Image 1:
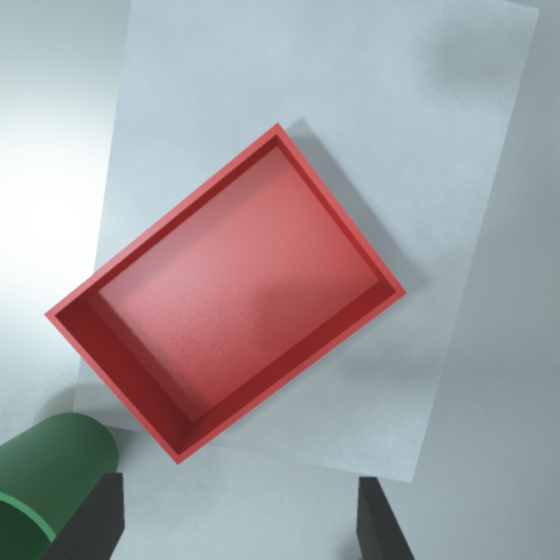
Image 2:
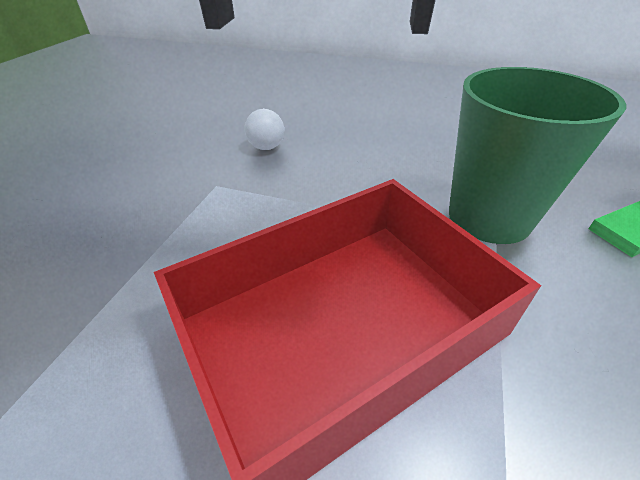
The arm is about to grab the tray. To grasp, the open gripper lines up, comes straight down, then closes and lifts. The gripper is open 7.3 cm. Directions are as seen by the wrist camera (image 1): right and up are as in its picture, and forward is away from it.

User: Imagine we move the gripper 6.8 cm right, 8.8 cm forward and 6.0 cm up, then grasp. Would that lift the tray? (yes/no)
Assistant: no

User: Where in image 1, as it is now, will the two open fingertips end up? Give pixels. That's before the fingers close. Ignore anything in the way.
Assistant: [317, 297] and [459, 300]

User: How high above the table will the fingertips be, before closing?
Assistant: 4.8 cm

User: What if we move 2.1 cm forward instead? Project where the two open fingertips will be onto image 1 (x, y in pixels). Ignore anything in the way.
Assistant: [144, 472] and [347, 475]

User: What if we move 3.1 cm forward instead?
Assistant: [153, 460] and [342, 463]

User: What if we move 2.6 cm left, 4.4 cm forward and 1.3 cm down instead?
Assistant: [99, 478] and [275, 481]
